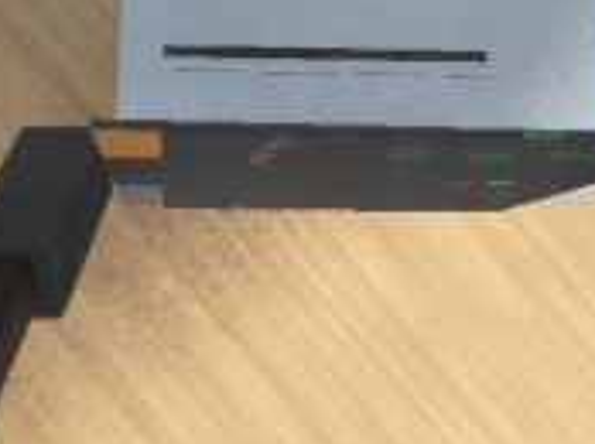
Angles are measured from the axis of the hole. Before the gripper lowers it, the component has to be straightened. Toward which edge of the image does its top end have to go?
Left

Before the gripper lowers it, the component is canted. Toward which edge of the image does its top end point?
Right

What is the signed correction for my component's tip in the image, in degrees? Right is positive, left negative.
10°

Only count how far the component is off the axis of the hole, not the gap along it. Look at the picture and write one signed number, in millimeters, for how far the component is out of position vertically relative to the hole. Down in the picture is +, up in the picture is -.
+28 mm
